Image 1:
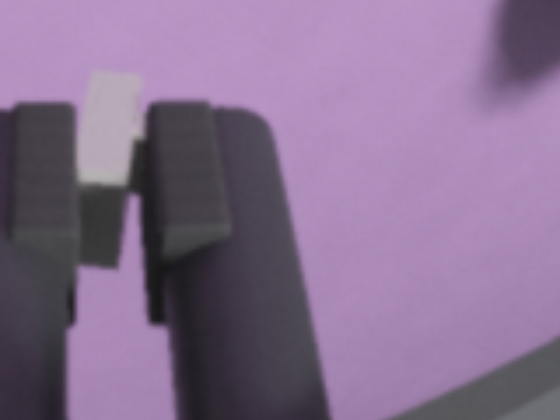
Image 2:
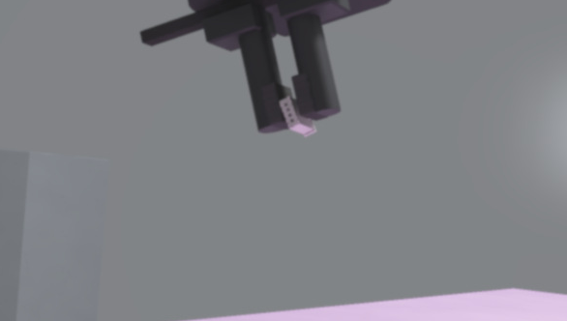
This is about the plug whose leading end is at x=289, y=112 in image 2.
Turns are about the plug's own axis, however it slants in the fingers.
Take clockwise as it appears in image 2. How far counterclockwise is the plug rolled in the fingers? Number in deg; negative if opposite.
10
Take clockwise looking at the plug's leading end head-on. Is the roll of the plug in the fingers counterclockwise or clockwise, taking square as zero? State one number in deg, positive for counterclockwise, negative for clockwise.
10
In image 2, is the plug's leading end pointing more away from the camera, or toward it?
Toward
